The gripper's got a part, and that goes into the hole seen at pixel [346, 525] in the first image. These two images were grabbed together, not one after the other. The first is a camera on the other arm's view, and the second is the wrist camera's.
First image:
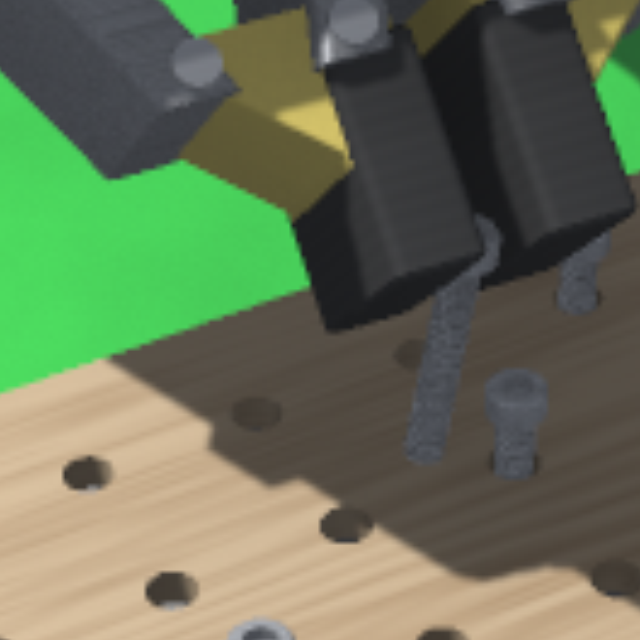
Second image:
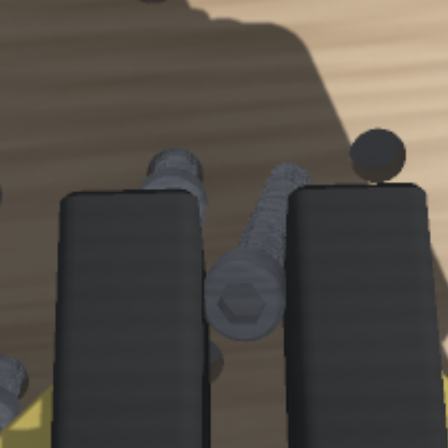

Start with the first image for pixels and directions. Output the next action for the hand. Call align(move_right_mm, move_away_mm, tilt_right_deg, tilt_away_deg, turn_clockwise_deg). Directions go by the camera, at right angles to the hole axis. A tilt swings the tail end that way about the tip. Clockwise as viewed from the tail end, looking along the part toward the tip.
align(-7.5, -3.9, -9, -4, 0)
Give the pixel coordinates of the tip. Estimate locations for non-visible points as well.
(423, 453)
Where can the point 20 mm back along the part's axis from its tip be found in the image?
(457, 285)
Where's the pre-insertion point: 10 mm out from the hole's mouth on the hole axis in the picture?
(345, 449)
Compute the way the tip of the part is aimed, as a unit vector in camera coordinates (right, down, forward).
[-0.10, 0.79, 0.60]
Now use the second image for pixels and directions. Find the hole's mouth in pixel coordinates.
(377, 155)
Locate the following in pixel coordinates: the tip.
(290, 183)
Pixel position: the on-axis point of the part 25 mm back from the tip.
(244, 295)
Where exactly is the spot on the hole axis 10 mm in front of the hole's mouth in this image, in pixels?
(389, 191)
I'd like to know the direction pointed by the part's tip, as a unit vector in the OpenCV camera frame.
[0.17, -0.25, 0.95]
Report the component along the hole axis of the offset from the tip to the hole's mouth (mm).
6.0 mm
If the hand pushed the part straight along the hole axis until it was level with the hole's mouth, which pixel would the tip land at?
(287, 162)
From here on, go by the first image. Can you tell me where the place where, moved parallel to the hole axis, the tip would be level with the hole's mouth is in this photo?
(422, 498)
